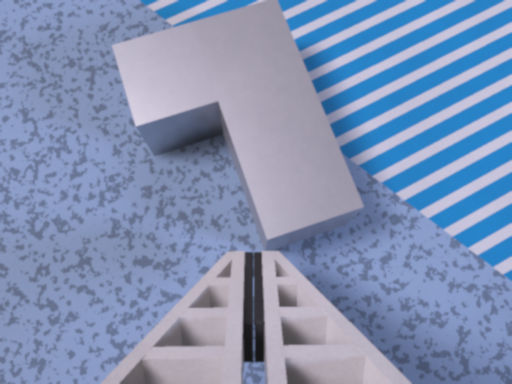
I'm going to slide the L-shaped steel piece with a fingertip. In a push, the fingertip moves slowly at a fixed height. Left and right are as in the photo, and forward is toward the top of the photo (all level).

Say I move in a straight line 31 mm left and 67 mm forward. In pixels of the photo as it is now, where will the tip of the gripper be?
[158, 58]

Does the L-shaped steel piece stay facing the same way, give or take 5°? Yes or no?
No

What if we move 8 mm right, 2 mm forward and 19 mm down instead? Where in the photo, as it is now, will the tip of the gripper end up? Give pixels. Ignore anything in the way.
[277, 268]

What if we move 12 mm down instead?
[253, 272]
